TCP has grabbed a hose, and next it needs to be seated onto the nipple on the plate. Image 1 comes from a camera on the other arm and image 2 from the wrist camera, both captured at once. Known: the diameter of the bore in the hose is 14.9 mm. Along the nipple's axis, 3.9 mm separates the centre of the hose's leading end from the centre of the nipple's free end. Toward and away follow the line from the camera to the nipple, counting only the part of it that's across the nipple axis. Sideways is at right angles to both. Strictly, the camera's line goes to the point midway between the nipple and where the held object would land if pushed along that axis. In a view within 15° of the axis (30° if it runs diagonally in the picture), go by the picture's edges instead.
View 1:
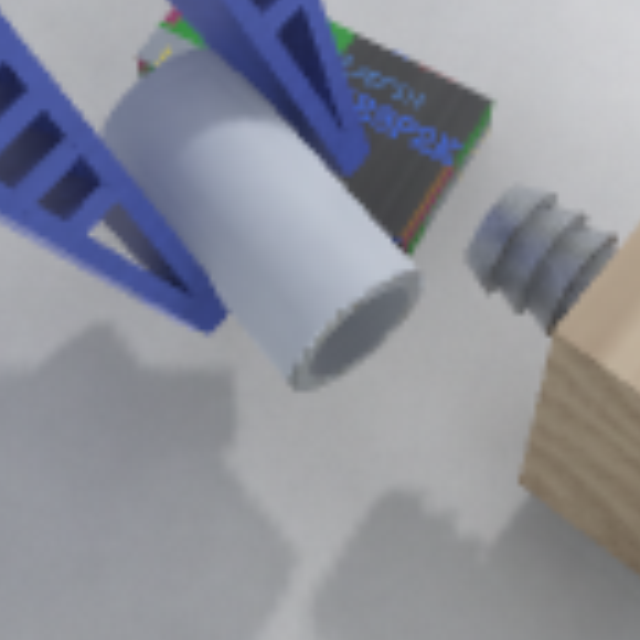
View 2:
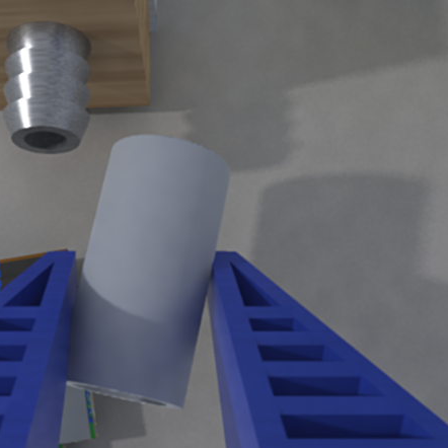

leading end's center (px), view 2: [171, 162]
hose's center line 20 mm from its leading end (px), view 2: [145, 279]
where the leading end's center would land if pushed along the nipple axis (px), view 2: [171, 139]
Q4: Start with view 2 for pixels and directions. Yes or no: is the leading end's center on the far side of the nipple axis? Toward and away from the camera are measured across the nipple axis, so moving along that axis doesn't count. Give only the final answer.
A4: no
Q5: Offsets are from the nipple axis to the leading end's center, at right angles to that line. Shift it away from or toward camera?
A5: Away
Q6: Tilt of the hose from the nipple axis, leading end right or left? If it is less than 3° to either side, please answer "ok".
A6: right
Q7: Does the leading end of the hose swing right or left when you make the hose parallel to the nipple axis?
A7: left
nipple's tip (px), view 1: [493, 224]
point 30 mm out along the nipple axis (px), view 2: [40, 320]
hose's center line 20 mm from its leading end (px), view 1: [254, 210]
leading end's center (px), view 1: [359, 332]
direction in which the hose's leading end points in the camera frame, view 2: [0.21, -0.95, 0.21]
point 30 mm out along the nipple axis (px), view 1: [299, 89]
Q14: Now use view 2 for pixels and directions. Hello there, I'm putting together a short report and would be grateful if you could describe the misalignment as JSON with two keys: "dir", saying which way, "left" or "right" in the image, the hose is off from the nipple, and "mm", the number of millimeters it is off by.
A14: {"dir": "right", "mm": 20.5}
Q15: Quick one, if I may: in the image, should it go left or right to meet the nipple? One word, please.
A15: left
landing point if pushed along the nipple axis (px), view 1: [386, 353]
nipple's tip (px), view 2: [46, 140]
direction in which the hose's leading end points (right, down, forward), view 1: [0.62, 0.64, -0.45]
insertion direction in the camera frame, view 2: [0.00, -0.98, 0.20]
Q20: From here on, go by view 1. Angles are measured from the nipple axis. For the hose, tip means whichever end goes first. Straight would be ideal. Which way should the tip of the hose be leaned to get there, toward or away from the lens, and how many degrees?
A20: Away from the lens, 3.5°
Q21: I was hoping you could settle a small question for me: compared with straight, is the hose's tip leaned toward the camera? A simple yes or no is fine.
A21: Yes
